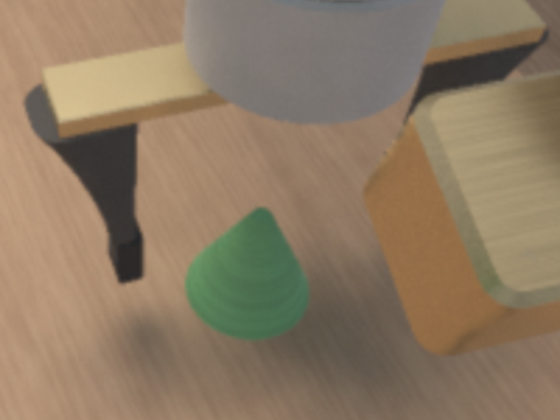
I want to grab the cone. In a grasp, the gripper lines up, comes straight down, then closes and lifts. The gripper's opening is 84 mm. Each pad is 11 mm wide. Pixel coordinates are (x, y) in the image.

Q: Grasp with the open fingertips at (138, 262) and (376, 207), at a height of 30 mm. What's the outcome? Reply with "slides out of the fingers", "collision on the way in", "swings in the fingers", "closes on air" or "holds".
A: holds
